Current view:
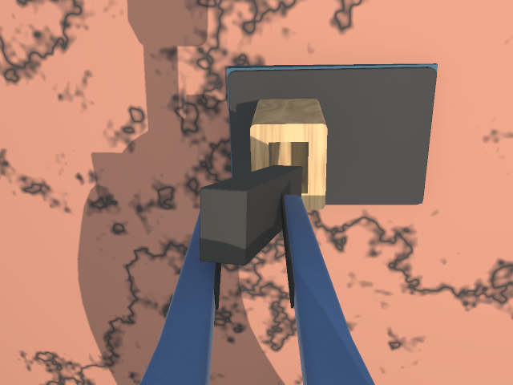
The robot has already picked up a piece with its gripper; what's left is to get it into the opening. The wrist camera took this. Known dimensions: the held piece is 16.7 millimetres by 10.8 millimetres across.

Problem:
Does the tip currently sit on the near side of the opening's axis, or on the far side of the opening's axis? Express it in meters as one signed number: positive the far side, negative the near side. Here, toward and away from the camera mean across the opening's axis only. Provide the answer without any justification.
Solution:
0.0038
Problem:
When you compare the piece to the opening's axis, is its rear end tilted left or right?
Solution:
Left
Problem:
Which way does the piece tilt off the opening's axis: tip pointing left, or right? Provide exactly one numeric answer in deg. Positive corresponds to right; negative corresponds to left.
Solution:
11
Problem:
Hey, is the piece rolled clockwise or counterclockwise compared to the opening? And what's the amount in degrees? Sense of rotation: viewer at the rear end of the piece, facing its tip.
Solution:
Clockwise, 1 degree
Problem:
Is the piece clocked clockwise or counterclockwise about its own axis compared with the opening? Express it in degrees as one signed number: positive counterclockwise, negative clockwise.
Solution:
-1
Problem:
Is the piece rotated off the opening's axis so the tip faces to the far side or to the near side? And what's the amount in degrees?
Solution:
Far side, 14 degrees
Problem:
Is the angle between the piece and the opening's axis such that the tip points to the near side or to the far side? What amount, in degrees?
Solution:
Far side, 14 degrees
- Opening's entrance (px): [288, 168]
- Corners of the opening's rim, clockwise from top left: [268, 142], [308, 141], [307, 193], [269, 193]
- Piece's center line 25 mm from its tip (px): [272, 197]
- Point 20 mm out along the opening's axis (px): [288, 186]
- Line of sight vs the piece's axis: 13 degrees
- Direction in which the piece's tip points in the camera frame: [0.25, -0.12, 0.96]
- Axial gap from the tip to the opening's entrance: 0.0115 m
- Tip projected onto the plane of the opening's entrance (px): [287, 177]
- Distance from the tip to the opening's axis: 0.0039 m
